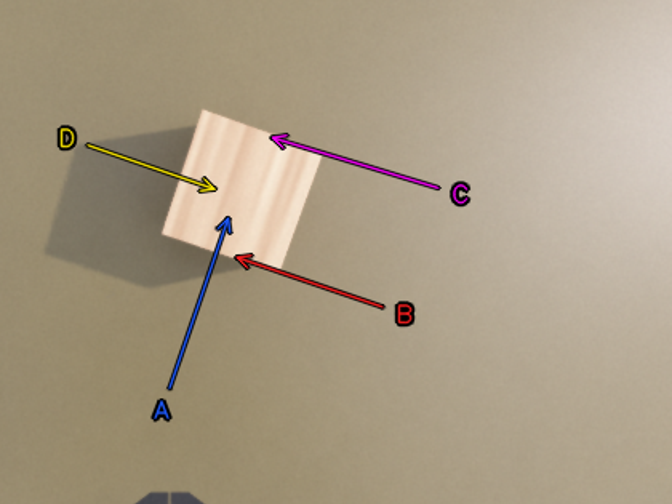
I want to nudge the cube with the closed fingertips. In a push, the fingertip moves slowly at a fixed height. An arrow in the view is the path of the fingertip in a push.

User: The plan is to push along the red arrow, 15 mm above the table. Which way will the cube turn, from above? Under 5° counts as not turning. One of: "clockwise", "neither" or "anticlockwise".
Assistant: clockwise

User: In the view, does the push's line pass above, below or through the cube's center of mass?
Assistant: Below it

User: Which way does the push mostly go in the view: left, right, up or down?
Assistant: left

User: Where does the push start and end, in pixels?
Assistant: From [382, 307] to [237, 257]
